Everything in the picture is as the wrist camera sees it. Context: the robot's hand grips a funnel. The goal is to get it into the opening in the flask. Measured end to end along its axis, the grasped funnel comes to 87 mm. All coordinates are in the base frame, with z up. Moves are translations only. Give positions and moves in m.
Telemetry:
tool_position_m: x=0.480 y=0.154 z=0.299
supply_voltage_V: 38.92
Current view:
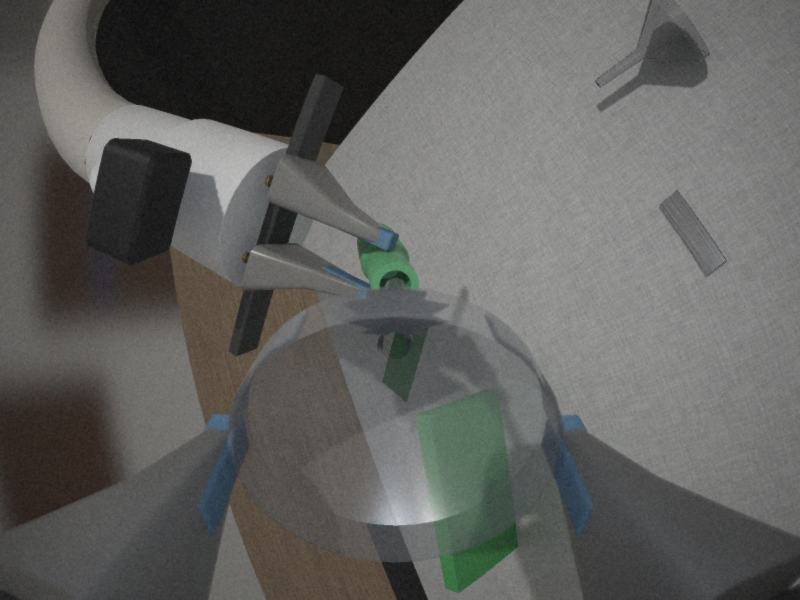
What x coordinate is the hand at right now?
0.480 m
